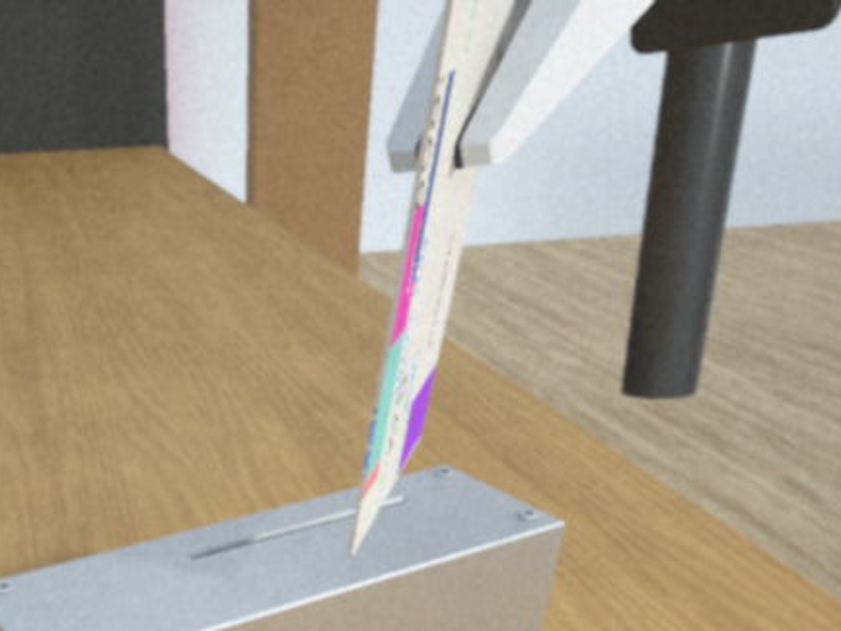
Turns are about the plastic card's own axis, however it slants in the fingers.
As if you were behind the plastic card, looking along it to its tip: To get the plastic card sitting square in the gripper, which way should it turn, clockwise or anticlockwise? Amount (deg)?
clockwise, 13 degrees
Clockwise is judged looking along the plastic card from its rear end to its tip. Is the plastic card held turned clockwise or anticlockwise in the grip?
anticlockwise
